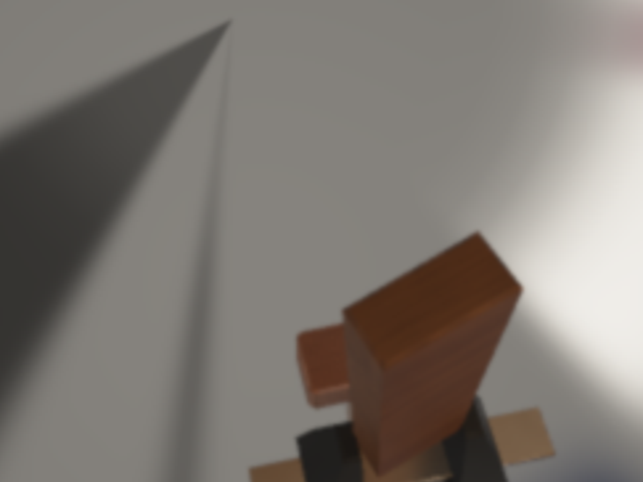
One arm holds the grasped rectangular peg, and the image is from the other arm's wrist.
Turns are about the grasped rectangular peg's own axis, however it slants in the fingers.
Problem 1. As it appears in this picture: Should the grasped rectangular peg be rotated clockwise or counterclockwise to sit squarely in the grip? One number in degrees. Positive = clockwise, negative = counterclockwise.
18
